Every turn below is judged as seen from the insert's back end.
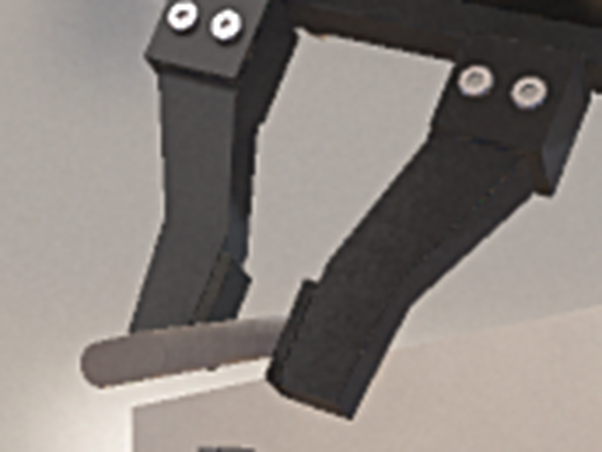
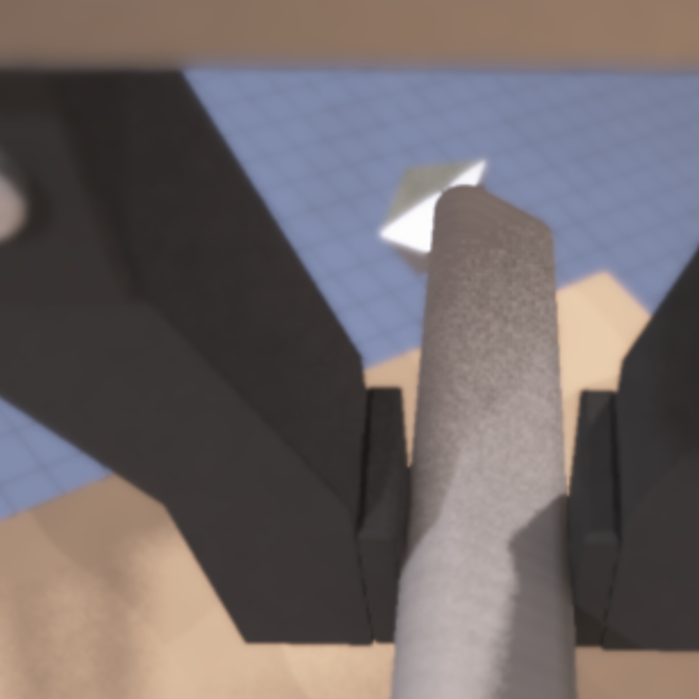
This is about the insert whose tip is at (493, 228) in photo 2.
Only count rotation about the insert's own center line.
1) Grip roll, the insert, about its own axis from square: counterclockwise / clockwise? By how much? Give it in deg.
clockwise, 30 deg
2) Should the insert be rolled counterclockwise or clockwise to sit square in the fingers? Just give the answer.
counterclockwise
